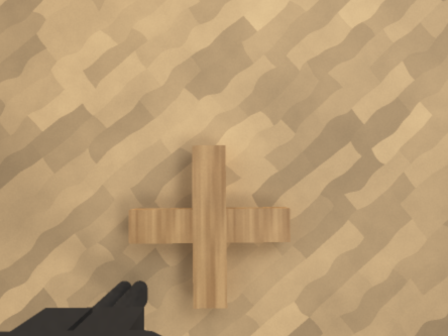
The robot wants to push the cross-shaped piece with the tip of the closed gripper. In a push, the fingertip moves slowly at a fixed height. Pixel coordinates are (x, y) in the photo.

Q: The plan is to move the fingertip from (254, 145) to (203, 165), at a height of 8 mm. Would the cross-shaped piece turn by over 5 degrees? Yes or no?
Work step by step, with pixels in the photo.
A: In the photo, it goes mostly left.
The center of mass is at (209, 224).
The push's line passes above the center of mass.
Pushing left, above the center of mass, turns it counterclockwise.
Answer: Yes
